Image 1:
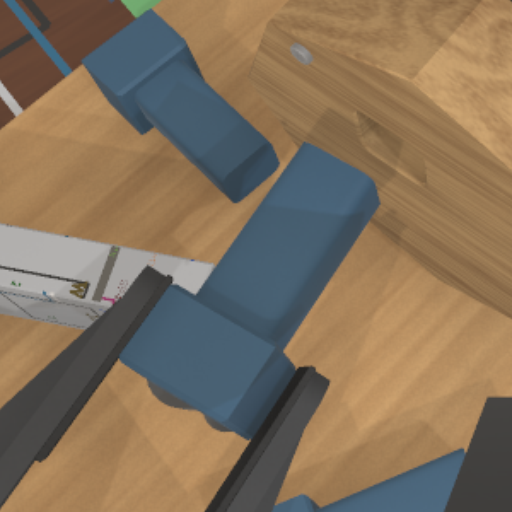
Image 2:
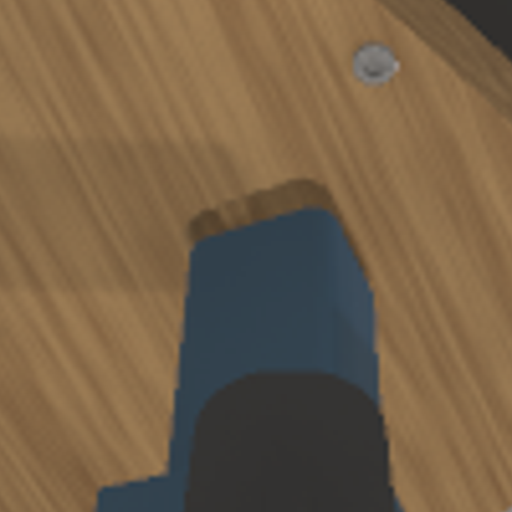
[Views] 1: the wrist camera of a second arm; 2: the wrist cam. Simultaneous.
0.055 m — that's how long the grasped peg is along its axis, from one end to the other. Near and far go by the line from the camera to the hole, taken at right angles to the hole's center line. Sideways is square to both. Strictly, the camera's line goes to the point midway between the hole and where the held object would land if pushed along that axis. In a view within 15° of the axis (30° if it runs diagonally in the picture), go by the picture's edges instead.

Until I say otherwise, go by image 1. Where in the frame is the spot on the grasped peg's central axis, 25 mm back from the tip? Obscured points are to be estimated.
(274,273)
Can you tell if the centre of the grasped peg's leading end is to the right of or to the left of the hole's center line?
Left
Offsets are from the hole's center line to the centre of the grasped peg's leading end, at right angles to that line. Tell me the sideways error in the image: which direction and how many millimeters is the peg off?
Left, 4.3 mm
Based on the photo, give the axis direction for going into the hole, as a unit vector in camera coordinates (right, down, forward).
[0.58, -0.74, 0.35]
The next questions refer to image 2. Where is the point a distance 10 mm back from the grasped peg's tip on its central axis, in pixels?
(281,338)
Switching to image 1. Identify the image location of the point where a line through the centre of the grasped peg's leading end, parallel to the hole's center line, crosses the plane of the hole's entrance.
(376,135)
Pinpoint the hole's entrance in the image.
(390,149)
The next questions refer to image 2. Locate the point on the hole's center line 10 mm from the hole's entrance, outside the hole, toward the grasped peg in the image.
(274,304)
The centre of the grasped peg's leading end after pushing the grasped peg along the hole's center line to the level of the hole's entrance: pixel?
(284,228)
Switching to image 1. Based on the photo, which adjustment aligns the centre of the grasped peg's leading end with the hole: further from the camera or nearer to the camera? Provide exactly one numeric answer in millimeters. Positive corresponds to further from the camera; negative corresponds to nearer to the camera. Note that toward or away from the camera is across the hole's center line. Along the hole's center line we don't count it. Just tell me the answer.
1.2
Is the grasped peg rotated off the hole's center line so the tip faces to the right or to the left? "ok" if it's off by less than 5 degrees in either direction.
Left
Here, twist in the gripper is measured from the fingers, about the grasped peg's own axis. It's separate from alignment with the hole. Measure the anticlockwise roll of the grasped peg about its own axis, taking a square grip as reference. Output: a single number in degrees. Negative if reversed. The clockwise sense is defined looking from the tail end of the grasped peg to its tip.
21.2
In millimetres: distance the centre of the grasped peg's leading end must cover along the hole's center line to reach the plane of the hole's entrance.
11.3 mm
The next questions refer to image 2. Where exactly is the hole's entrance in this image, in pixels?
(276,258)
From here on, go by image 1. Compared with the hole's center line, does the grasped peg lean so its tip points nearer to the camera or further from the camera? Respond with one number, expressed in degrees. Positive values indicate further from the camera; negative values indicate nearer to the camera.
-0.1
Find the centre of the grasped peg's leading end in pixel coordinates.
(342,174)
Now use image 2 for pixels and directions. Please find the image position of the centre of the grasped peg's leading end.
(283,279)
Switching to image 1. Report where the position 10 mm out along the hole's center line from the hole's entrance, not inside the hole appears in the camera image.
(361,183)
